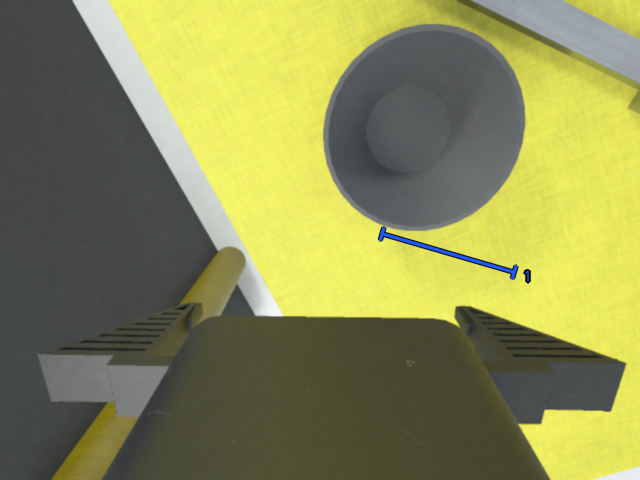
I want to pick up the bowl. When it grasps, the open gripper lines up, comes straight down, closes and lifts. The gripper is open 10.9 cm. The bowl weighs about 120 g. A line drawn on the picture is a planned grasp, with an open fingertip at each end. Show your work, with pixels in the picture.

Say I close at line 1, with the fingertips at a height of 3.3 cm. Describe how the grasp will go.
Open fingertips: (382, 233) and (514, 272)
Way in: clear.
Between the pads: nothing. They close 0.9 cm to the side of it.
Answer: The fingers miss it, and close on air.
